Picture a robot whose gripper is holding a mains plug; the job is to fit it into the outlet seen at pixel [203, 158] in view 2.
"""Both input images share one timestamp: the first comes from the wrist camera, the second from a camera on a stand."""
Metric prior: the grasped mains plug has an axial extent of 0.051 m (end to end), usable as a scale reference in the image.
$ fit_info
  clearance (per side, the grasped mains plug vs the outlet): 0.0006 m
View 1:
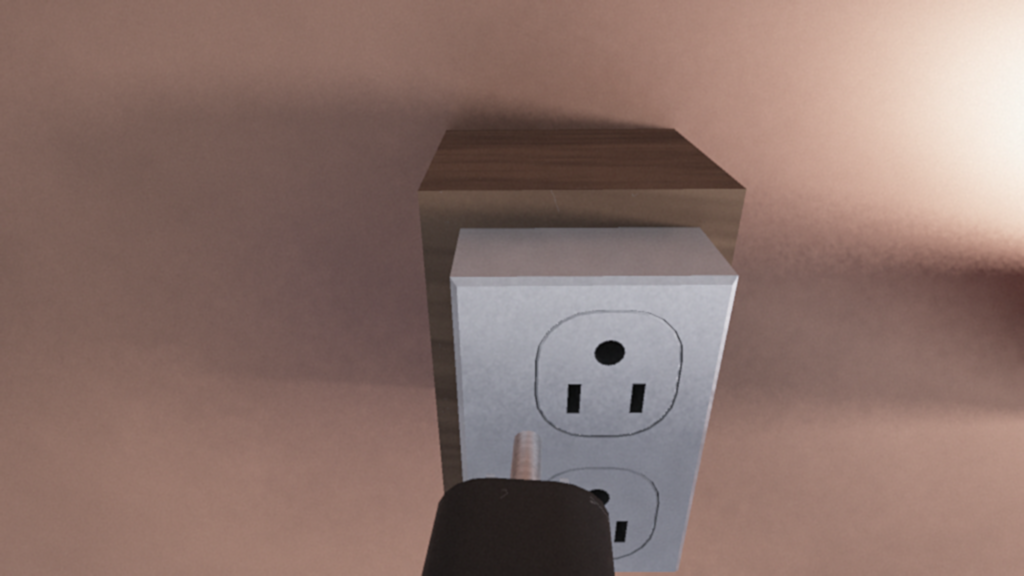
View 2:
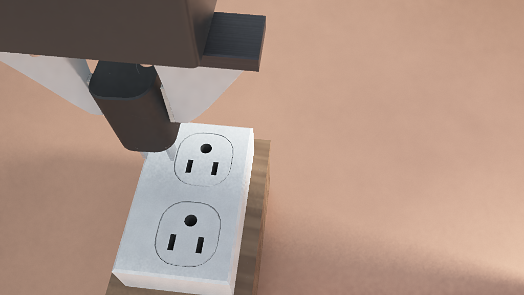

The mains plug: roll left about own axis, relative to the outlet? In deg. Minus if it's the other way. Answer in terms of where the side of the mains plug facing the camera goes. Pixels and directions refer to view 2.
0
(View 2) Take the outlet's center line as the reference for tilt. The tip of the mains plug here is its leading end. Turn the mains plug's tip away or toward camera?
away
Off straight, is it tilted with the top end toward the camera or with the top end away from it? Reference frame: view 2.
Top away
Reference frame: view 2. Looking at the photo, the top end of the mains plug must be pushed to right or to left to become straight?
right
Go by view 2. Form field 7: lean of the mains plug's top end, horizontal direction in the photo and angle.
Left, 4°
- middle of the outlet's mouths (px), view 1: (607, 377)
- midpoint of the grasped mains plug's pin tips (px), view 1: (527, 465)
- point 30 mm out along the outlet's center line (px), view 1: (638, 503)
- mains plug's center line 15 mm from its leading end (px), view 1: (522, 541)
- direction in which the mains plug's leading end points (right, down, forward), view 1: [0.07, -0.45, 0.89]
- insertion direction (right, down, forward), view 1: [0.00, -0.46, 0.89]
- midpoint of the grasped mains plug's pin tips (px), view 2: (163, 144)
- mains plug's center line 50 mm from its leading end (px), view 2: (126, 69)
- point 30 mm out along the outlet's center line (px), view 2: (196, 123)
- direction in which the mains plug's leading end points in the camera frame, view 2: [0.08, 0.54, 0.84]
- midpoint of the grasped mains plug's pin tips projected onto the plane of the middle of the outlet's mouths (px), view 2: (170, 164)
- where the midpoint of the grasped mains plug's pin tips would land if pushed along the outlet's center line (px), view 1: (525, 398)
